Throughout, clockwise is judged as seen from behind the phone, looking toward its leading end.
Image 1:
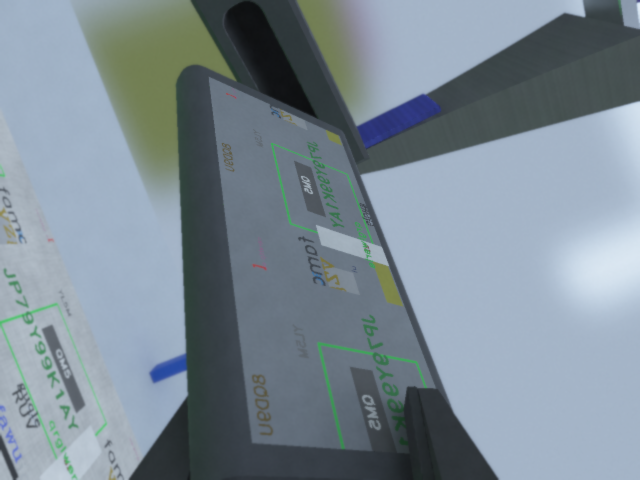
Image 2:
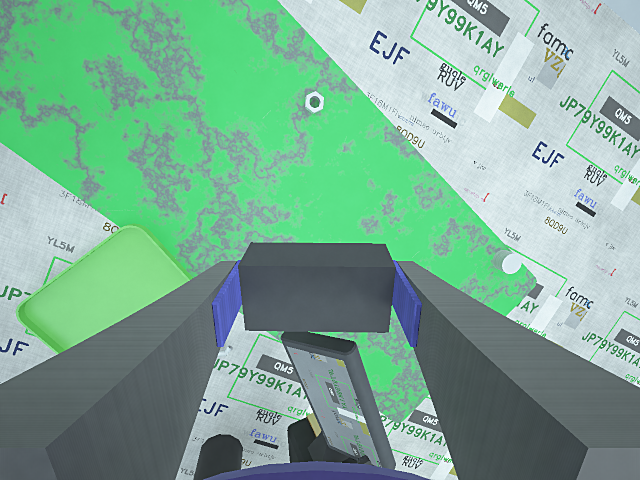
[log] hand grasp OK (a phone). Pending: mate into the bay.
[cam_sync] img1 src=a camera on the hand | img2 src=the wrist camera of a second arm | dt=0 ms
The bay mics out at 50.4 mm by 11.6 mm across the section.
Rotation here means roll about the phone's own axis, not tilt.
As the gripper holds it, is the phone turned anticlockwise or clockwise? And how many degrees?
33° clockwise
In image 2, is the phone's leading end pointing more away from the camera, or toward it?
Toward
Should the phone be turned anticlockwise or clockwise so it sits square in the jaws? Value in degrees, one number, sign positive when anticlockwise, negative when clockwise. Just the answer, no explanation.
33
